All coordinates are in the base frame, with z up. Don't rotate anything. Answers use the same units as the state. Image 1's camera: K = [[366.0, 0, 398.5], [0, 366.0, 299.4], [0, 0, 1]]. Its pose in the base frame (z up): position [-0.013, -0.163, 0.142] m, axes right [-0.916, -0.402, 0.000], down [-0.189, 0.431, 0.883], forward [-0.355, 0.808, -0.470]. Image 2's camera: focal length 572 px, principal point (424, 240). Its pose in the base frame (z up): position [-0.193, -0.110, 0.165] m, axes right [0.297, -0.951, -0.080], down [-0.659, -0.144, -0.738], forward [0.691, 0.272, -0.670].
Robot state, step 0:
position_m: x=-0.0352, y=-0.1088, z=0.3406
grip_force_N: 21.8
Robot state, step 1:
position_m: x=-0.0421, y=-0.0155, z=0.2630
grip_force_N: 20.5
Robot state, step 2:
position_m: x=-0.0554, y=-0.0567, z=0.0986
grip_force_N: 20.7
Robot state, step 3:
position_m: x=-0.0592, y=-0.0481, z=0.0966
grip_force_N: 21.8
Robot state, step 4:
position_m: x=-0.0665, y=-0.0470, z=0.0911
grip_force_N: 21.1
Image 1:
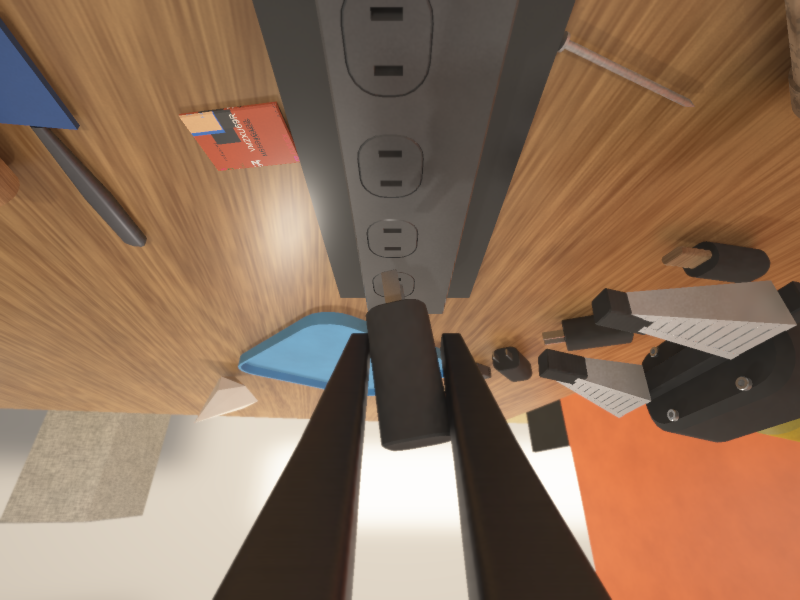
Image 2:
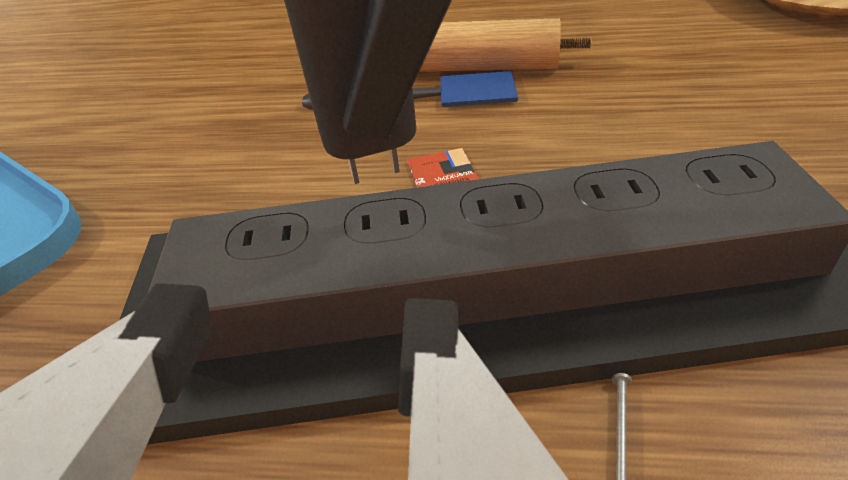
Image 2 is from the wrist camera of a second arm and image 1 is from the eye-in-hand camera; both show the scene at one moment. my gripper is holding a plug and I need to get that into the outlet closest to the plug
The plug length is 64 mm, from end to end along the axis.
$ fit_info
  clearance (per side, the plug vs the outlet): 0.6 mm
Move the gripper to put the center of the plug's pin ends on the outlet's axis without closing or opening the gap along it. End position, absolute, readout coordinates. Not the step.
x=-0.0663, y=-0.0476, z=0.0911

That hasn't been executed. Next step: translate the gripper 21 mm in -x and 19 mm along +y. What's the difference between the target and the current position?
x=-0.0210, y=0.0190, z=0.0000
